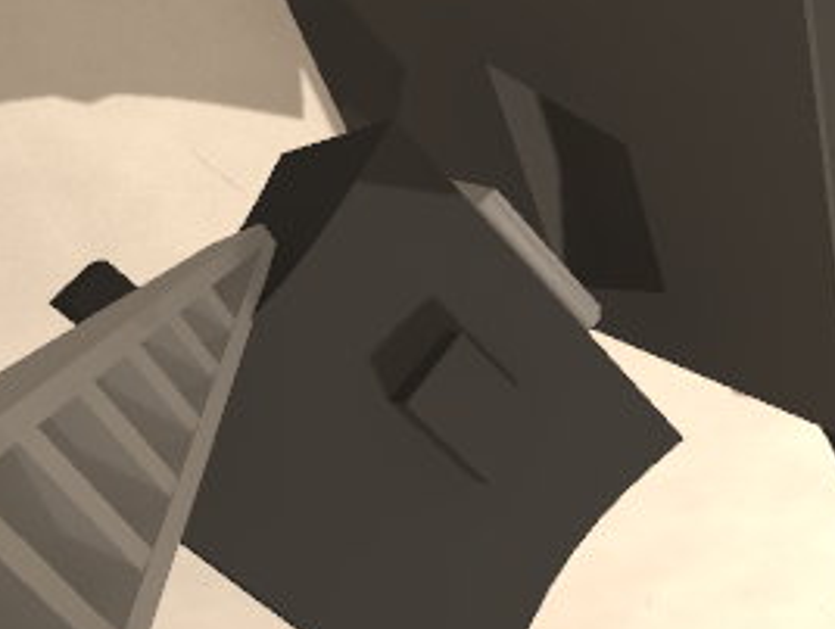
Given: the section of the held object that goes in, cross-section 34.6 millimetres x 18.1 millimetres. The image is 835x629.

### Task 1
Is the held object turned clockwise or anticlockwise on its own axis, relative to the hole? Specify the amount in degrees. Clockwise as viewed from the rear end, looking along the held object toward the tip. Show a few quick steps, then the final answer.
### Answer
Across its tip, its midline runs from (434, 165) to (585, 331)
Matched to the hole, that would run from (464, 167) to (555, 325)
So it's rolled about 22° anticlockwise
=> anticlockwise, 22 degrees

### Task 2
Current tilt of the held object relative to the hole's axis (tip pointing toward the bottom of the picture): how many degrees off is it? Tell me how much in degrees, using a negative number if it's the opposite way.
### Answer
-9

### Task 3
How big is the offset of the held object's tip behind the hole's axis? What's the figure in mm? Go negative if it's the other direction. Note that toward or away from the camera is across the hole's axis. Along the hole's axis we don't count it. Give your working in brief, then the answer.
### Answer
Tip at (513, 252), hole at (585, 202)
Gap along the axis ≈ 12.1 mm
Pushed straight in, it lands at (572, 198)
Its miss has a component of 6.9 px away from the viewer
Scale that way ≈ 3.78 px/mm
Offset = 6.9 / 3.78 = 1.8 mm
=> 1.8
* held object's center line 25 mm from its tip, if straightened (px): (375, 379)
